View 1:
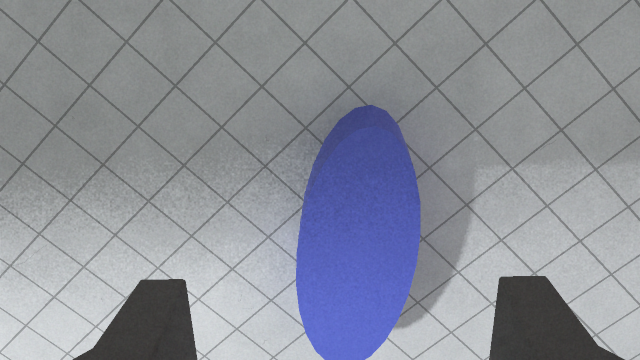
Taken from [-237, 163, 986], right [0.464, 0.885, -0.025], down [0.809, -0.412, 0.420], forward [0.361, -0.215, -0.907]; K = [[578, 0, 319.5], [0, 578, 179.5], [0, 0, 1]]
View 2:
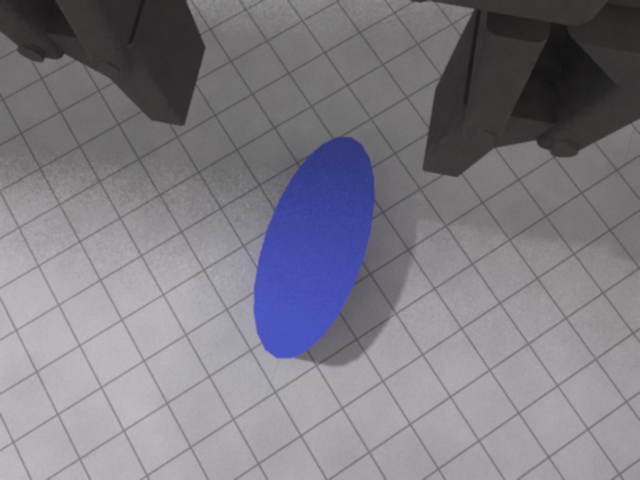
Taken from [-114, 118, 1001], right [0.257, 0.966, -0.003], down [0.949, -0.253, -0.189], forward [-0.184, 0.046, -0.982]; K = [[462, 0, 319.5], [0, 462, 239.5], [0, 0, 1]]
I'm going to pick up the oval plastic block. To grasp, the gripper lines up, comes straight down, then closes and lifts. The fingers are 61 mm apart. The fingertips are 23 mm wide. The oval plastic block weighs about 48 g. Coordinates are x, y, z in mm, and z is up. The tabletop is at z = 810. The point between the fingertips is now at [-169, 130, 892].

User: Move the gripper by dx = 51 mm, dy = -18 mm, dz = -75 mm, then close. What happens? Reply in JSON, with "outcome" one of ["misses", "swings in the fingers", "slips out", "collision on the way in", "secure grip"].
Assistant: {"outcome": "secure grip"}

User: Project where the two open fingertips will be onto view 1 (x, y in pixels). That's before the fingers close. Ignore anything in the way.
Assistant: [273, 310] and [444, 309]

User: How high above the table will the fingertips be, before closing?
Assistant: 7 mm

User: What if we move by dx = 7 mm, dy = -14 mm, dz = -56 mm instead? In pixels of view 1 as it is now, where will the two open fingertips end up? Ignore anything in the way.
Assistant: [208, 239] and [410, 237]

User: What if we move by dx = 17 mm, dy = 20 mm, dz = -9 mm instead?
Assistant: [316, 321] and [595, 320]

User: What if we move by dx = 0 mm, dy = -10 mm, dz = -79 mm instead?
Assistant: [221, 182] and [405, 179]
